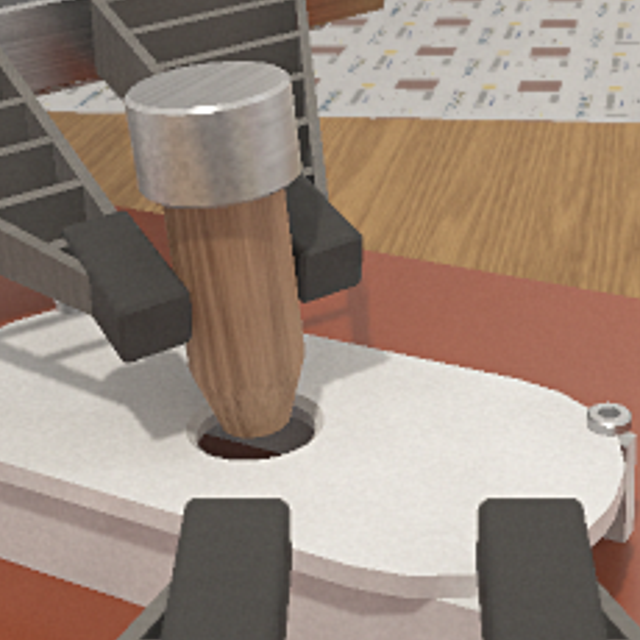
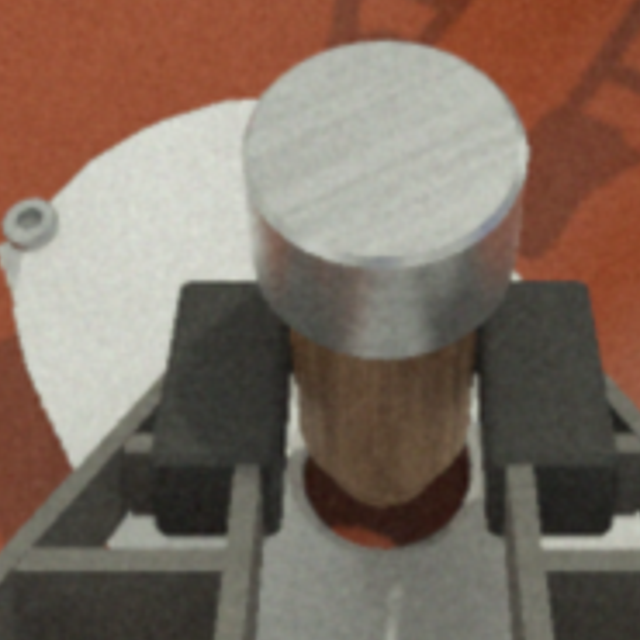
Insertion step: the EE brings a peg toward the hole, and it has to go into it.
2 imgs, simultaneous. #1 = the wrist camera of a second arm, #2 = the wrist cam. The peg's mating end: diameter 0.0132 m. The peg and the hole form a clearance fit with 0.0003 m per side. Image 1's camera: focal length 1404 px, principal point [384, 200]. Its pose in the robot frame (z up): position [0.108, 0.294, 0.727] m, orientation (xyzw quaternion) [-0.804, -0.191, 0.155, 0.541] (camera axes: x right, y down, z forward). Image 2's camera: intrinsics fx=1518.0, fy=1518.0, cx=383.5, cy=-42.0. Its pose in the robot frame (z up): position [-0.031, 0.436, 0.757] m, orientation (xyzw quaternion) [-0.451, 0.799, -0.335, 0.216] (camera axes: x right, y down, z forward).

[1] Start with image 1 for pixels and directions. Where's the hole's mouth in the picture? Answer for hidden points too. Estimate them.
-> [255, 423]
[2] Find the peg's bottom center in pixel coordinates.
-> [256, 419]
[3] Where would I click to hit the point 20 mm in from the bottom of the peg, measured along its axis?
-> [233, 261]
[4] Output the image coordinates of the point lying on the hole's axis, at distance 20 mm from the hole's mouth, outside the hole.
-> [241, 264]
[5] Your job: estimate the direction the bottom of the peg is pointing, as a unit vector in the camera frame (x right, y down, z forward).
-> [0.09, 0.93, 0.36]
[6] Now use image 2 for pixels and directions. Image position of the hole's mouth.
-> [386, 459]
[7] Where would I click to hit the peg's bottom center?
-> [384, 458]
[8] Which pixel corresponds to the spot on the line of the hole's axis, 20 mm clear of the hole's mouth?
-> [374, 317]
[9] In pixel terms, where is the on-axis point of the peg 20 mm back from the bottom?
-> [384, 322]
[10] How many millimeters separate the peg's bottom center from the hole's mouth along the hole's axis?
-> 0.4 mm
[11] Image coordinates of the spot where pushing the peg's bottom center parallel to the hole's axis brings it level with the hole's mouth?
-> [384, 461]
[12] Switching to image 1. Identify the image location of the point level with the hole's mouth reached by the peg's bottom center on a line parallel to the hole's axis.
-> [256, 422]
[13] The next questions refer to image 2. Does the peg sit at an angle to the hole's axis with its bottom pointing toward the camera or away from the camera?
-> Away
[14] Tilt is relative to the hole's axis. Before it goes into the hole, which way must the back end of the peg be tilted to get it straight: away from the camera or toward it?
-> The back end must be tilted 2° away from the camera.
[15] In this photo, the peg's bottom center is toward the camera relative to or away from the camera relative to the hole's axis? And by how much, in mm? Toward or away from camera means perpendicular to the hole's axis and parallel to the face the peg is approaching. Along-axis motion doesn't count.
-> 0.1 mm toward
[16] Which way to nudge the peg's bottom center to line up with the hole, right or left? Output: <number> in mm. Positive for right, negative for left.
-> +0.2
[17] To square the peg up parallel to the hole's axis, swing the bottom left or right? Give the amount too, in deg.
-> 2 deg right
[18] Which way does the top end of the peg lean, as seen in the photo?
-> Right
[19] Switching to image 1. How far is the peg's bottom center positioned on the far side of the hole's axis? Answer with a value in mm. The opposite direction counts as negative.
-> +0.2
